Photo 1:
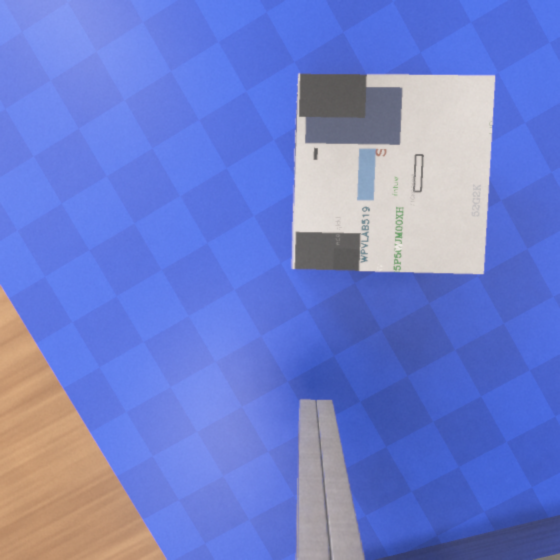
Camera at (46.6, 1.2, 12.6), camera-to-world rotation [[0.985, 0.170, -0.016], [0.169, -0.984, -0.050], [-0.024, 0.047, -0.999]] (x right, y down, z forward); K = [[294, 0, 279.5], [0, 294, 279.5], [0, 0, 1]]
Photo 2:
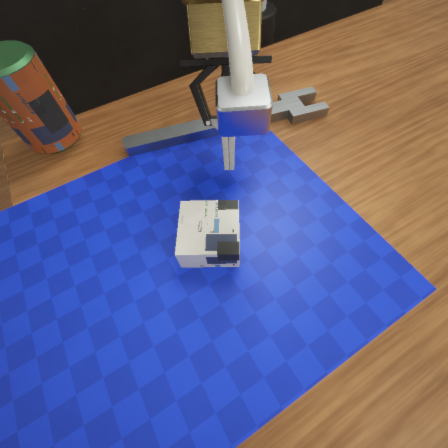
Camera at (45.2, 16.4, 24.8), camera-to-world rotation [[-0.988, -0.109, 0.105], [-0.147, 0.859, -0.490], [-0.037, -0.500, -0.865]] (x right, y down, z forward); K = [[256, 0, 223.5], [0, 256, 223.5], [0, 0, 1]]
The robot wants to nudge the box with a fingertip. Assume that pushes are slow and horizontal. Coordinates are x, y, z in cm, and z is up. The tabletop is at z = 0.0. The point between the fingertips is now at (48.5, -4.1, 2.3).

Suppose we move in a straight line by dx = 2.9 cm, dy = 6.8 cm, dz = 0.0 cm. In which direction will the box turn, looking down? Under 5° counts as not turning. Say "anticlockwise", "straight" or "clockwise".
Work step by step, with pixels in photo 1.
The push goes from (314, 420) to (430, 246).
In photo 1, it goes mostly up.
The center of mass is at (376, 188). Projected to the push's height, it's at (381, 183).
The push's line passes right of the center of mass.
Pushing up, right of the center of mass, turns it counterclockwise.
Answer: anticlockwise

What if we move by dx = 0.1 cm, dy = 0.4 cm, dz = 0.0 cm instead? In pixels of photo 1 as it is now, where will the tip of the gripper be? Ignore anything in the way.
(320, 409)

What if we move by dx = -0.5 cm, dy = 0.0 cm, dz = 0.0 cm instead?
(301, 418)

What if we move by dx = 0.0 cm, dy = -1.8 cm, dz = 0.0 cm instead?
(305, 468)

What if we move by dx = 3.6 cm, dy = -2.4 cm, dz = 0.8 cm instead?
(410, 520)

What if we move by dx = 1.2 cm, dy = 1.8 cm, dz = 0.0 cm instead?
(357, 377)
